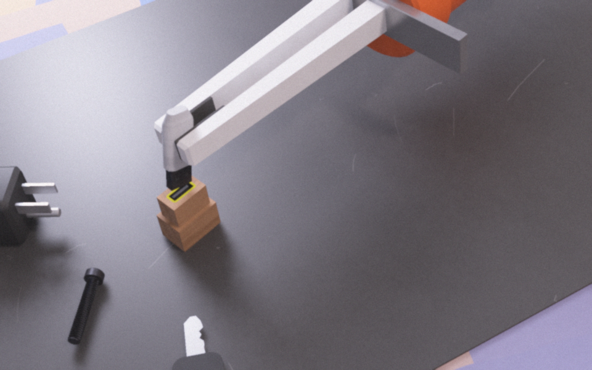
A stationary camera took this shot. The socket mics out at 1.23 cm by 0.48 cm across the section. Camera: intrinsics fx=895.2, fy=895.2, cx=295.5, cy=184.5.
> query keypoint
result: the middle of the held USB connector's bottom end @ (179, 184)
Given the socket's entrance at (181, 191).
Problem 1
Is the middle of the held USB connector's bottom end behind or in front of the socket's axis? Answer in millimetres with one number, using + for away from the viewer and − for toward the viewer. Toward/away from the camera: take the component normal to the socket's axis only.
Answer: 0.0

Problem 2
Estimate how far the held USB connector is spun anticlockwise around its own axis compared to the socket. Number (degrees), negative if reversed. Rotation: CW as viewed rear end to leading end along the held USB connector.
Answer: -3.3

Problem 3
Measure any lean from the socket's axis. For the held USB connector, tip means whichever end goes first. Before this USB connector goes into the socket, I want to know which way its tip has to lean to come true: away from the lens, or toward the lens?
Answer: Away from the lens

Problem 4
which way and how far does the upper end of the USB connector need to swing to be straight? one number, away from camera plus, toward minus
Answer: -7.8°

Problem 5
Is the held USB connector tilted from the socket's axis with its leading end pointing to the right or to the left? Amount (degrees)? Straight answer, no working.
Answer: 11.2° left

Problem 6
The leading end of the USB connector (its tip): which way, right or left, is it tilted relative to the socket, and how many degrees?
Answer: Left, 11.2°
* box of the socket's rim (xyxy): [168, 181, 194, 201]
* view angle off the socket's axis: 43.0°
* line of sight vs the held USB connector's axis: 52.1°
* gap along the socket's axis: 5.0 mm
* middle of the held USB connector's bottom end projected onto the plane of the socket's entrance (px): (181, 191)
